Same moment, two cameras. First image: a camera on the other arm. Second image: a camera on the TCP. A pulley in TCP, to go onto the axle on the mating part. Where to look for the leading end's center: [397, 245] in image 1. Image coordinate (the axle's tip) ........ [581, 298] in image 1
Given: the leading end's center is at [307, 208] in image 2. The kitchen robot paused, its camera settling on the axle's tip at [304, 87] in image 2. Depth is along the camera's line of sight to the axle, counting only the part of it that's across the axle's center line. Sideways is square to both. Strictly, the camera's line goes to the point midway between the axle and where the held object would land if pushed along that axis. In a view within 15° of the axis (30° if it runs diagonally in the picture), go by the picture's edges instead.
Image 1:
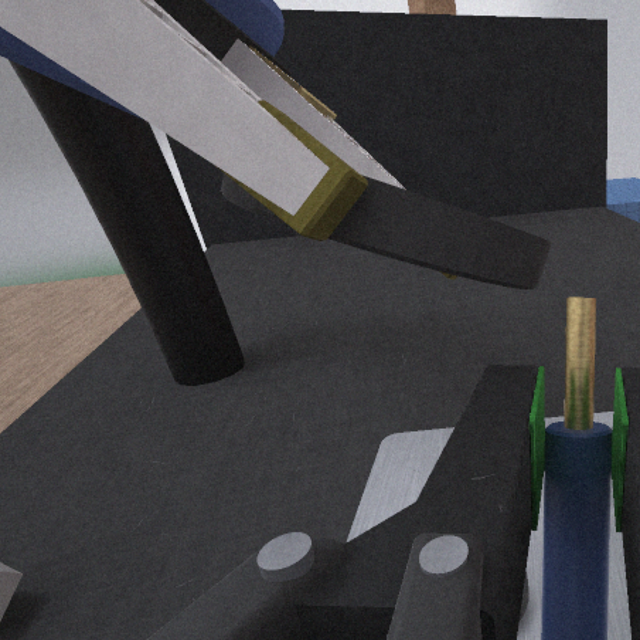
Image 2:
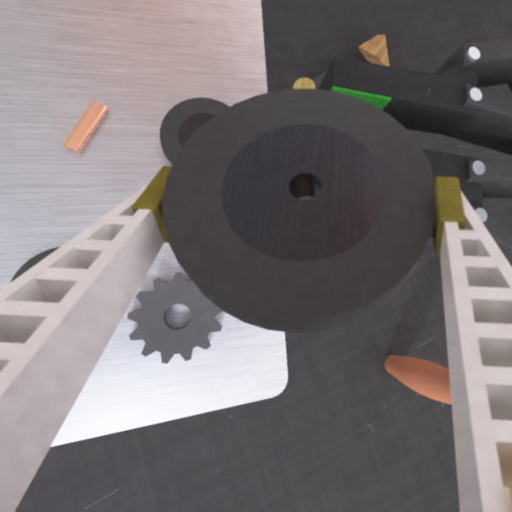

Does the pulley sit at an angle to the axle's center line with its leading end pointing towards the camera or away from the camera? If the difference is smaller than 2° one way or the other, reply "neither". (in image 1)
Away
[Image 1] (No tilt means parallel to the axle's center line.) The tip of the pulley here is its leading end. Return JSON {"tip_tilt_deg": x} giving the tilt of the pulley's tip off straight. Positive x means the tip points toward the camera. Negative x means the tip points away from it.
{"tip_tilt_deg": -9.4}
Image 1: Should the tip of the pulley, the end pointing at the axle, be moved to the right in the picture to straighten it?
Yes
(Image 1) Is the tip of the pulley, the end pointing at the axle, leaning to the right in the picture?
No
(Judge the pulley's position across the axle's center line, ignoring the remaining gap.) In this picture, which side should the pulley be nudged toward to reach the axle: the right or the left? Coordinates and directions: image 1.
It should be nudged toward the right.
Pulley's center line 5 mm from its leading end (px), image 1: [404, 218]
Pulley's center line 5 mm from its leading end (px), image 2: [306, 197]
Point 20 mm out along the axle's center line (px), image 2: [287, 41]
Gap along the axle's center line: 8.8 mm
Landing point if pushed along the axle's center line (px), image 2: [313, 216]
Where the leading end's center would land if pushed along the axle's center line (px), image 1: [397, 293]
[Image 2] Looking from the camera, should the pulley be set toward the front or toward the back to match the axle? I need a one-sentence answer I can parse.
It should be set toward the back.
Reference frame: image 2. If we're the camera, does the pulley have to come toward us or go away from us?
away from us
